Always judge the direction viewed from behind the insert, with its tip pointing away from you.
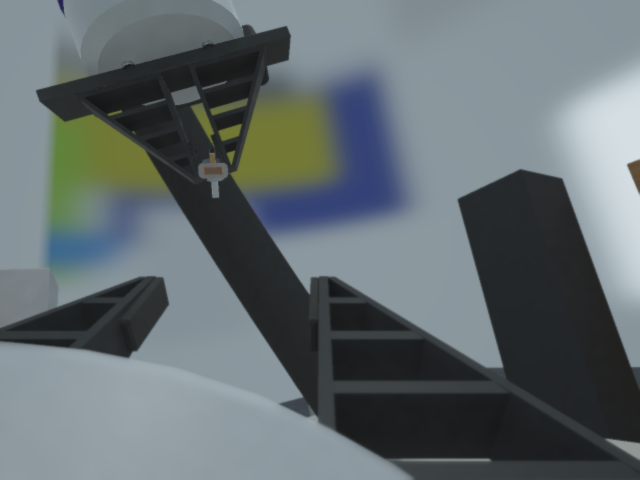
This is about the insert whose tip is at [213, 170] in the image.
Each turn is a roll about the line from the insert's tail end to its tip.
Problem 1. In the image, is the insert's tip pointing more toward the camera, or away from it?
Toward
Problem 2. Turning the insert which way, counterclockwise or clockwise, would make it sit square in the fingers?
Clockwise
